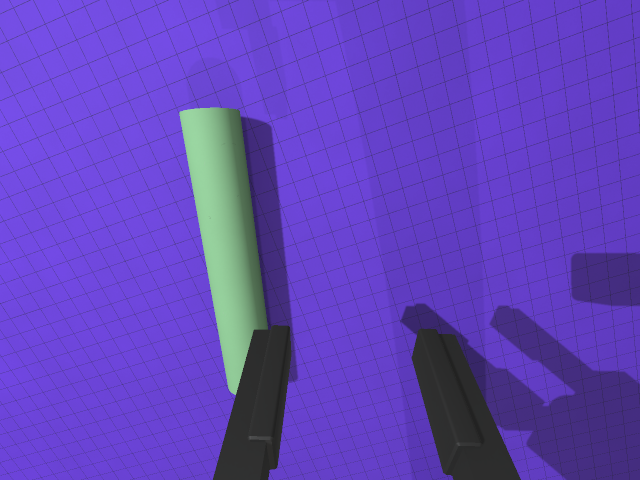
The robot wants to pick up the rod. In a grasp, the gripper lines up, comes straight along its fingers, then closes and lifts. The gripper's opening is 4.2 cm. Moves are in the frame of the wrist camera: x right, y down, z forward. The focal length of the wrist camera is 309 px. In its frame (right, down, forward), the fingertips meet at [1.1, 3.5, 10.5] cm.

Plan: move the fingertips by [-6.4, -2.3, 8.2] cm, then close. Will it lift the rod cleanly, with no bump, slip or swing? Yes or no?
Yes

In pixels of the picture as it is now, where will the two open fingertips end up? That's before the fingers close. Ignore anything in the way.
[197, 258] and [266, 259]

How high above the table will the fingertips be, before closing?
0.9 cm
